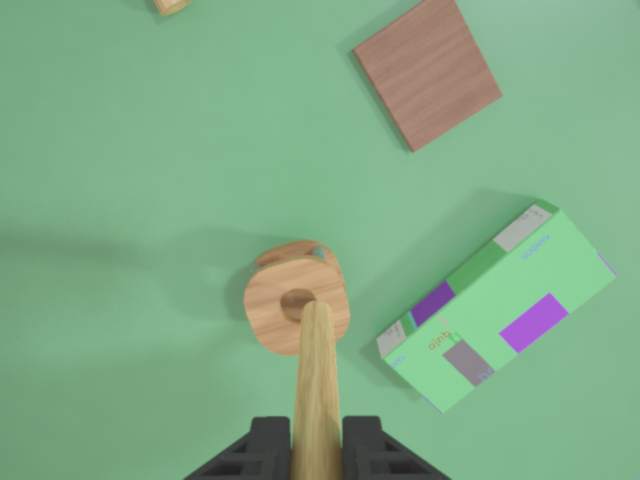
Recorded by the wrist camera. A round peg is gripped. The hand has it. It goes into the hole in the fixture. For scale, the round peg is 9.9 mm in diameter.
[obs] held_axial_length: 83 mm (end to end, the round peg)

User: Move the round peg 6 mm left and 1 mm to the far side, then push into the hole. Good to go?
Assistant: Yes. It's already straight, so go ahead.
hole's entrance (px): (298, 306)
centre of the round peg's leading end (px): (317, 314)
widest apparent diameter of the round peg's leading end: 31 px
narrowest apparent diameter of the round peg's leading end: 28 px
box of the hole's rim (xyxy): [279, 289, 317, 323]
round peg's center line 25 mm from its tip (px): (317, 354)
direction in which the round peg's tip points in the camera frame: [0.00, -0.28, 0.96]
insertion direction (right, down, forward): [-0.02, -0.31, 0.95]
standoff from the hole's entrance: 8 mm
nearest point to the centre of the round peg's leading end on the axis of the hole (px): (297, 318)
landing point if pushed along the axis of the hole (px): (316, 303)
